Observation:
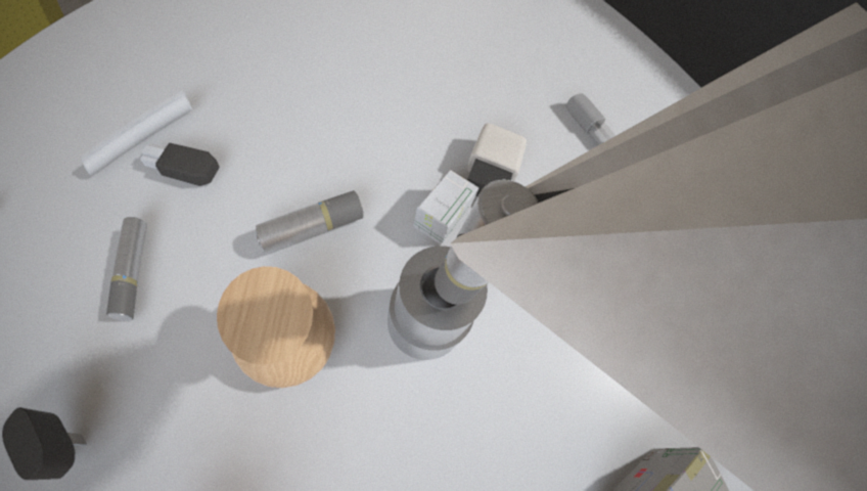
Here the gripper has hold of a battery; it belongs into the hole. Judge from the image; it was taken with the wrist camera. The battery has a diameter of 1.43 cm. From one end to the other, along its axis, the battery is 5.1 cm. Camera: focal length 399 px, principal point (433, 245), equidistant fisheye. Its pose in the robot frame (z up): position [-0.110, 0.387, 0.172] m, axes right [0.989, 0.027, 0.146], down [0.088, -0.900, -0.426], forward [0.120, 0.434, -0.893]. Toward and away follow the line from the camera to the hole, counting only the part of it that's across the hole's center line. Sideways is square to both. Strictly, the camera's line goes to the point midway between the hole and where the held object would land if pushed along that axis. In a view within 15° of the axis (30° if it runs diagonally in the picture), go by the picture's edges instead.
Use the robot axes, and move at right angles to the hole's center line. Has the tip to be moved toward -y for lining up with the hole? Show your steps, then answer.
Move to the right ≈ -3.1 mm, along [0.90, -0.44, 0.00]
Move further from the camera ≈ -0.3 mm, along [0.44, 0.90, 0.00]
y: -3.1 × -0.44 + -0.3 × 0.9 = 1.1 mm
So: no
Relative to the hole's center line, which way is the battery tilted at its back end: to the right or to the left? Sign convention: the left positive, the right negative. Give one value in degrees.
-2
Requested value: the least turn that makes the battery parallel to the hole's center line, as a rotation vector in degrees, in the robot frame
[-2, -2, 0]
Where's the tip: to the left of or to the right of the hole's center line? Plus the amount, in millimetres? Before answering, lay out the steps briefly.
Tip at (456, 282), hole at (444, 286)
Gap along the axis ≈ 7.2 mm
Pushed straight in, it lands at (452, 290)
Its miss has a component of 9.1 px to the right
Scale that way ≈ 2.99 px/mm
Offset = 9.1 / 2.99 = 3.0 mm
So: right, 3.0 mm
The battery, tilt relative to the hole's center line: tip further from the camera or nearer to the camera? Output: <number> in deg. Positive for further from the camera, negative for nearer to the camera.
1
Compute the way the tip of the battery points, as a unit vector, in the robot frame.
[-0.03, 0.03, -1.00]
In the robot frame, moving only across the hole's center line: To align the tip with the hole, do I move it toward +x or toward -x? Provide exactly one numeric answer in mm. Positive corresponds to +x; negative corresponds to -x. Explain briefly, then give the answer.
Move to the right ≈ -3.1 mm, along [0.90, -0.44, 0.00]
Move further from the camera ≈ -0.3 mm, along [0.44, 0.90, 0.00]
x: -3.1 × 0.9 + -0.3 × 0.44 = -2.9 mm
So: -2.9
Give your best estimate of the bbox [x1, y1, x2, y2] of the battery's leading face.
[434, 262, 478, 304]
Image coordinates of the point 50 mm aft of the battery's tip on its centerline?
(511, 208)
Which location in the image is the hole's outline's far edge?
(453, 269)
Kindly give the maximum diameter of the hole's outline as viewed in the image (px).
44 px
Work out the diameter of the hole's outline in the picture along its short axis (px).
41 px
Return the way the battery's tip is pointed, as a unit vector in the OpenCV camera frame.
[-0.17, 0.39, 0.90]
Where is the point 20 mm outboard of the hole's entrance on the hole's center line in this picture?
(455, 263)
